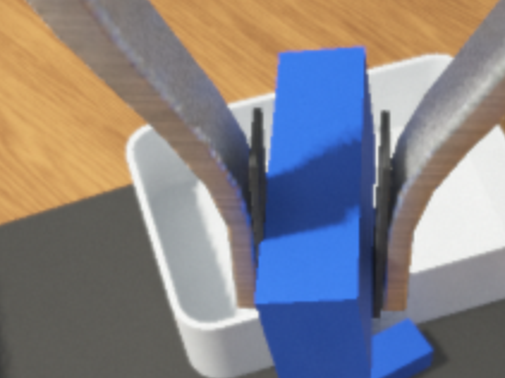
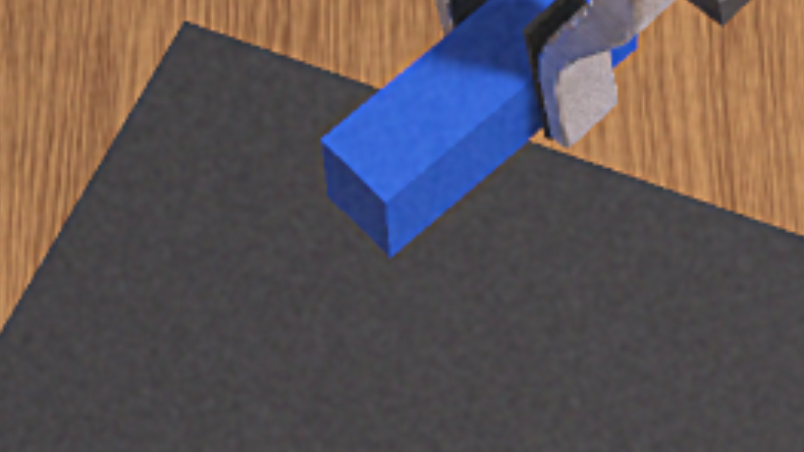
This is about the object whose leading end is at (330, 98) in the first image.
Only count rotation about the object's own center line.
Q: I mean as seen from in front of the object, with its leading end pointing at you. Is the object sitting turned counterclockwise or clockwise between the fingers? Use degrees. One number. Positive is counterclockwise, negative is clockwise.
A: -8
